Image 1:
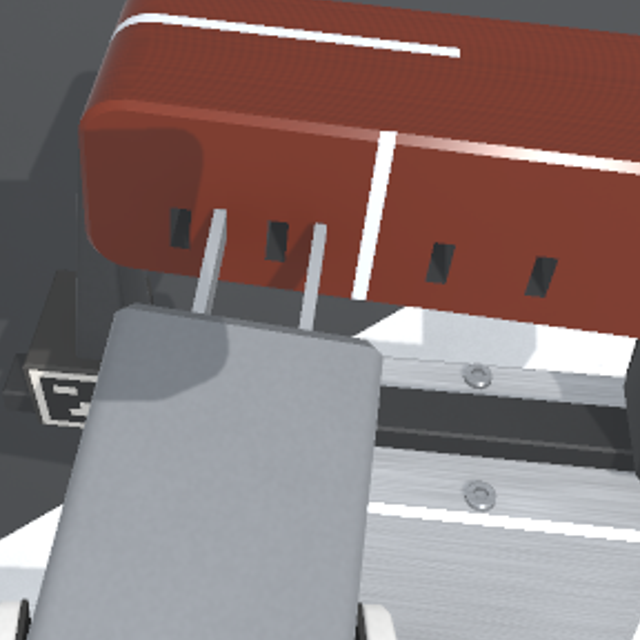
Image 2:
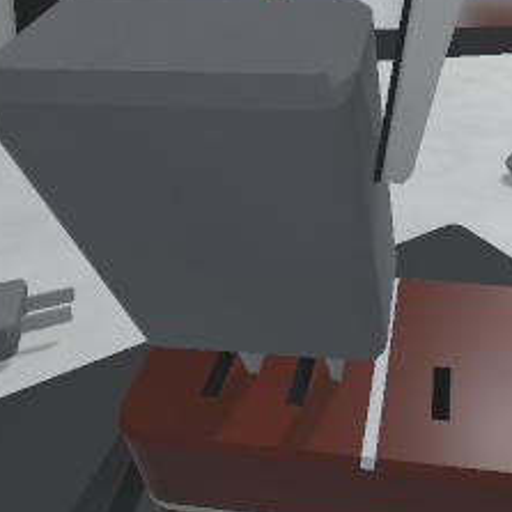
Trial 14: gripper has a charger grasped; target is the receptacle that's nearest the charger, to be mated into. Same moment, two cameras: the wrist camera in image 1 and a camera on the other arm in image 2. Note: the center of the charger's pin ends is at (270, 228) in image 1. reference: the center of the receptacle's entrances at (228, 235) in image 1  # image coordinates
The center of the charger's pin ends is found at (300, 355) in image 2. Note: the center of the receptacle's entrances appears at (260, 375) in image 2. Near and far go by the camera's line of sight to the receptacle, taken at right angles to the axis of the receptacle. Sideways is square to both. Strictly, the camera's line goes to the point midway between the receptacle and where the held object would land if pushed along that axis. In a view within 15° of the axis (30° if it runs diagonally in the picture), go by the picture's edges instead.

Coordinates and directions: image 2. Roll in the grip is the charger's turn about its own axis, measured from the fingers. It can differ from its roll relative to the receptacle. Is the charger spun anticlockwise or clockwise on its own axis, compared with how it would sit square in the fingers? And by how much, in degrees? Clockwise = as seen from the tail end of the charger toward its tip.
Anticlockwise, 2°
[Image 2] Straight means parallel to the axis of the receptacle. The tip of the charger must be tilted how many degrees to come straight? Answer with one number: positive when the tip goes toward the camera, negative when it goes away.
+8°
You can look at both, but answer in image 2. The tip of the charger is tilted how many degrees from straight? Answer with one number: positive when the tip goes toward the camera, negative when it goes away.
-8°
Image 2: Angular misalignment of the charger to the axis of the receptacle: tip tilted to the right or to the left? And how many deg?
Right, 6°
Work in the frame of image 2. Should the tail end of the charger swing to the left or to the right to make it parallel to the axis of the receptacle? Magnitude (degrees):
Right, 6°
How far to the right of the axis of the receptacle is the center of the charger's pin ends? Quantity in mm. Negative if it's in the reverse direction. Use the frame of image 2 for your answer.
6
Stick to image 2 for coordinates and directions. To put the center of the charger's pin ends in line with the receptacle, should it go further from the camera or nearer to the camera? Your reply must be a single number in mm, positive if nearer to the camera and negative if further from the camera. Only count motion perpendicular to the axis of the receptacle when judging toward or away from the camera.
0
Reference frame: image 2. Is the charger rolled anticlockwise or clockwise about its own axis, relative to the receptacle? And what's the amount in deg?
0°
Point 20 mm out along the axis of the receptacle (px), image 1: (203, 357)
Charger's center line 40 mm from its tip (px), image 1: (213, 537)
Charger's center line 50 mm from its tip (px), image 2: (214, 122)
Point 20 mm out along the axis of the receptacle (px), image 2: (240, 283)
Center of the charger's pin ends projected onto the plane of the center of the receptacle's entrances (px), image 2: (301, 358)
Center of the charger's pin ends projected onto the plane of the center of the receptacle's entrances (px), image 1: (271, 224)
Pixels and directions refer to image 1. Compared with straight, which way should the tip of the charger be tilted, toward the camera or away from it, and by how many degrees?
Away from the camera, 10°
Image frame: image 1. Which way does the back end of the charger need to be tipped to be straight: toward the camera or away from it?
The back end needs to be tipped toward the camera.
